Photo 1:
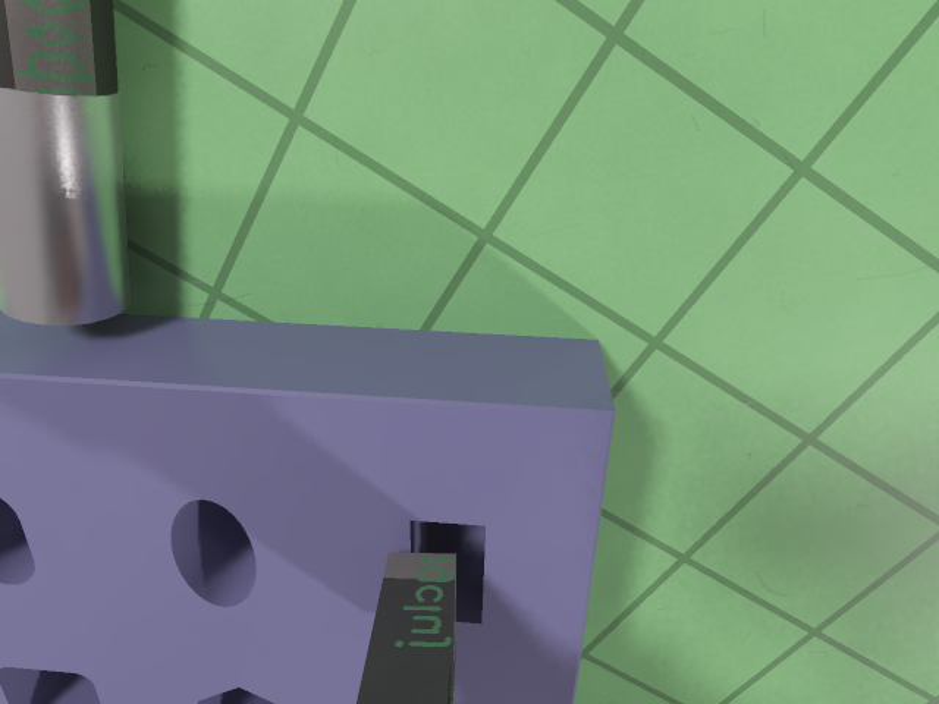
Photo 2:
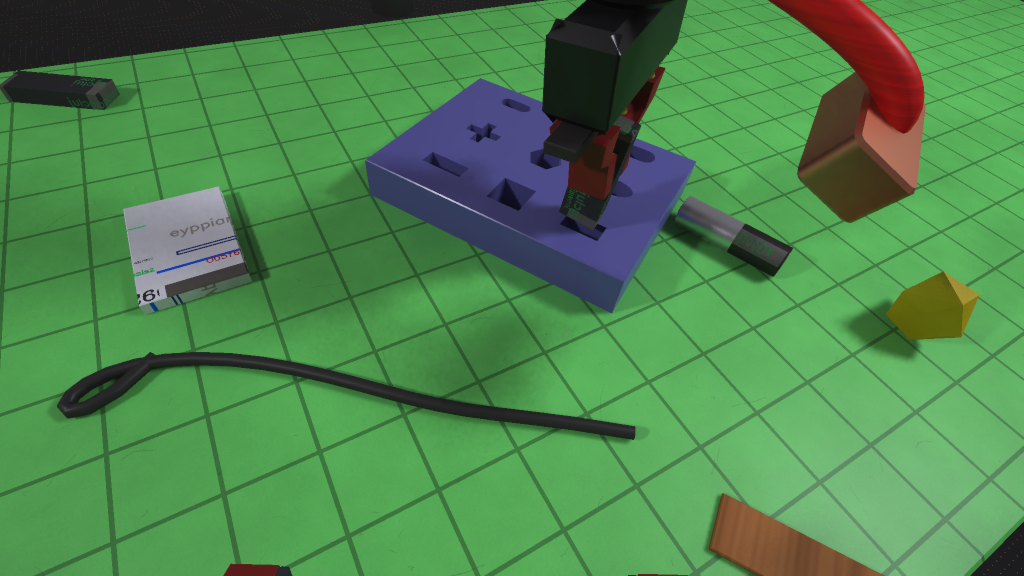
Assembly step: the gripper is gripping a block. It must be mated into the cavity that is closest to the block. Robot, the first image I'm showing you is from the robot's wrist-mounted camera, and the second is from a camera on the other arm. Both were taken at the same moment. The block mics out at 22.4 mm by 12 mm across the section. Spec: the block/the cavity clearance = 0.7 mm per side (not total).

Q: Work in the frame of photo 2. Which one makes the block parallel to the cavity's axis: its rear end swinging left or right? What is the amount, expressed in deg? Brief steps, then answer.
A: Tip at (580, 215)
50 mm back along its center line: (605, 148)
If it were straight, that would be at (598, 141)
The difference has a component of 8.3 px right
At about 2.0 px/mm, that's 8.3 / 2.0 = 4.2 mm
Its rear end leans asin(4.2 / 50) = 5° that way, so its tip points left
=> 5° left

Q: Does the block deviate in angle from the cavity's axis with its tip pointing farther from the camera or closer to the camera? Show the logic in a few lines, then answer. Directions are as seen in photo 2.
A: Tip at (580, 215)
50 mm back along its center line: (605, 148)
If it were straight, that would be at (598, 141)
The difference has a component of 4.9 px closer to the camera
At about 1.11 px/mm, that's 4.9 / 1.11 = 4.4 mm
Its rear end leans asin(4.4 / 50) = 5° that way, so its tip points farther from the camera
=> Farther

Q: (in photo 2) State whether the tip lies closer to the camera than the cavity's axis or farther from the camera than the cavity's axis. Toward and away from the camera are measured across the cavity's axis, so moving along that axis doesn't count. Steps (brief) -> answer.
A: Photo 2: tip at (580, 215), cavity at (583, 225)
Photo 1: tip at (423, 601), cavity at (447, 574)
Let g be the gap along the axis, d the offset away from photo 2's camera, and s the offset to the right in photo 2
s ≈ -3.3 mm
In photo 2 it looks 5.3 mm out along the axis: 0.75 g + 0.66 d = 5.3
In photo 1 it looks -3.6 mm across the axis (right is positive): -0.93 d - 0.37 s = -3.6
Solving: g = 2.5 mm, d = 5.2 mm
=> Farther
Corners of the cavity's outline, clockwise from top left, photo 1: (410, 520), (485, 526), (481, 623), (412, 618)
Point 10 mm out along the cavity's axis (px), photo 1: (440, 617)
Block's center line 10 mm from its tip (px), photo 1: (418, 642)
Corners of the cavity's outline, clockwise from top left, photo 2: (569, 211), (606, 227), (597, 241), (559, 224)
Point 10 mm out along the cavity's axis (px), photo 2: (586, 212)
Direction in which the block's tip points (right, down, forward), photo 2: [-0.15, 0.56, 0.82]
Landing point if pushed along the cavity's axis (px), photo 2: (579, 218)
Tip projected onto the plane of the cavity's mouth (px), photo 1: (425, 590)

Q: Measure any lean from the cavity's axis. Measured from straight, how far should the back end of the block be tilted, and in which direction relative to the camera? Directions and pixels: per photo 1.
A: 6°, away from the camera
